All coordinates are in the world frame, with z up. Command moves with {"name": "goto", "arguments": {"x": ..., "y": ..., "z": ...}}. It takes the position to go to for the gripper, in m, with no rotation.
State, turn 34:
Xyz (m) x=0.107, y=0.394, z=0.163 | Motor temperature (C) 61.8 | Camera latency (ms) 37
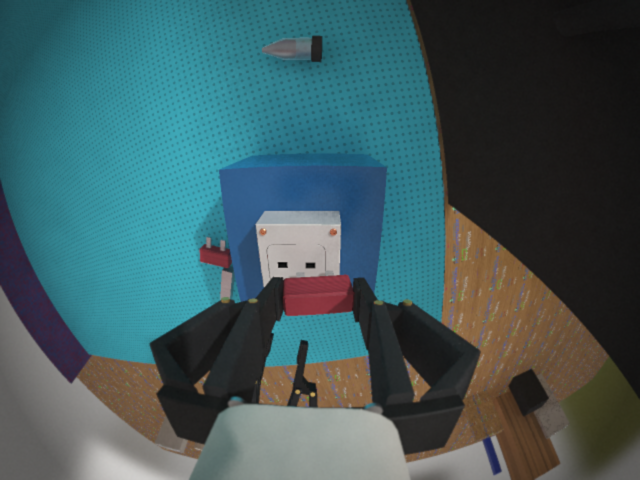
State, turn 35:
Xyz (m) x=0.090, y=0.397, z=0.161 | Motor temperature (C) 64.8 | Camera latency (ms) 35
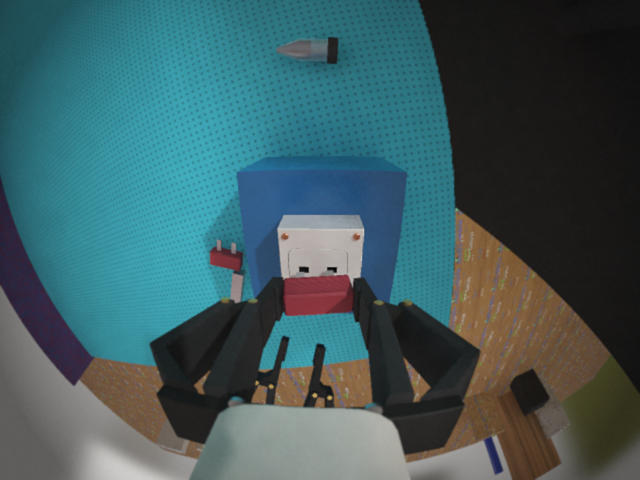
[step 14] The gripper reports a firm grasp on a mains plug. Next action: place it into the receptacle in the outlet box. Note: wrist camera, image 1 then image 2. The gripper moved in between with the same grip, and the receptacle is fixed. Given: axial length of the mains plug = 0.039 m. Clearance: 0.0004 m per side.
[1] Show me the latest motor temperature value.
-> 64.8 C
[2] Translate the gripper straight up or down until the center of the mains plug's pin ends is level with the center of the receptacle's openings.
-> {"name": "goto", "arguments": {"x": 0.090, "y": 0.397, "z": 0.158}}
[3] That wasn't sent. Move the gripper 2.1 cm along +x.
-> {"name": "goto", "arguments": {"x": 0.111, "y": 0.397, "z": 0.161}}
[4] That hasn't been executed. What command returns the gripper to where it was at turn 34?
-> {"name": "goto", "arguments": {"x": 0.107, "y": 0.394, "z": 0.163}}
